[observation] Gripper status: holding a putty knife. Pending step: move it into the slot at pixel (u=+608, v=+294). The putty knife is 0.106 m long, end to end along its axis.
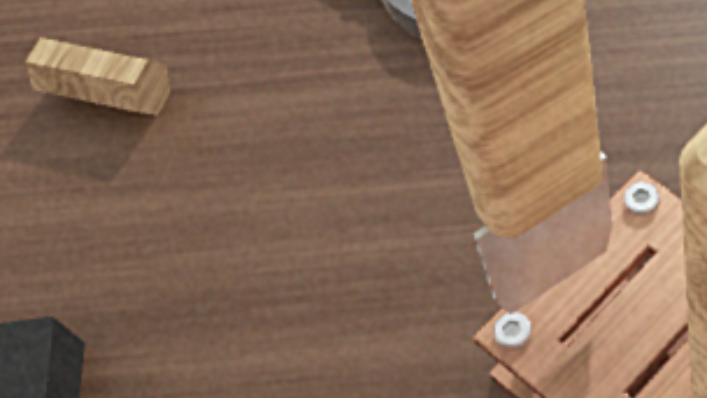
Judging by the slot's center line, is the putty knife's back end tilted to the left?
no

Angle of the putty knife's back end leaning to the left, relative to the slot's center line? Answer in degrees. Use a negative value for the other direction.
-1.8

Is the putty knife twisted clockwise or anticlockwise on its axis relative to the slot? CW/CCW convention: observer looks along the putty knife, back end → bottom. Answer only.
clockwise

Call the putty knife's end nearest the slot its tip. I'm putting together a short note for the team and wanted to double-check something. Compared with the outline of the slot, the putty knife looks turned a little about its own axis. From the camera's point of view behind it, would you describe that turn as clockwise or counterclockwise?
Clockwise

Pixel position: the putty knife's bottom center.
[558, 282]

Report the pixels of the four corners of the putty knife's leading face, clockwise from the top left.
[510, 312], [603, 251], [604, 253], [512, 314]

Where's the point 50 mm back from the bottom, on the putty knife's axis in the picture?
[526, 123]

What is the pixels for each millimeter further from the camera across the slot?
4.7

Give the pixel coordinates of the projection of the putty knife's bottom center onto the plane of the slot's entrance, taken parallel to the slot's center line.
[564, 303]

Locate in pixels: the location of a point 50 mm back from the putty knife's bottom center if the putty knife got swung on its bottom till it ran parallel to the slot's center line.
[515, 126]
